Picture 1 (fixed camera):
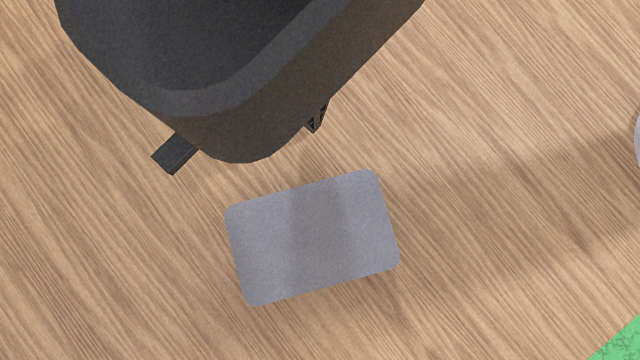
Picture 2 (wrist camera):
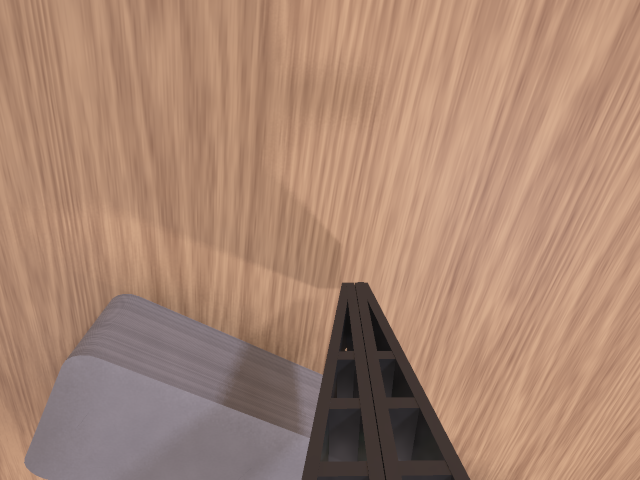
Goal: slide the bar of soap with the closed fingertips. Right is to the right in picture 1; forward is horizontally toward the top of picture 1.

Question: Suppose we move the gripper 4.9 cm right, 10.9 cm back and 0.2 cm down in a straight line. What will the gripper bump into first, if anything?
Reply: The bar of soap
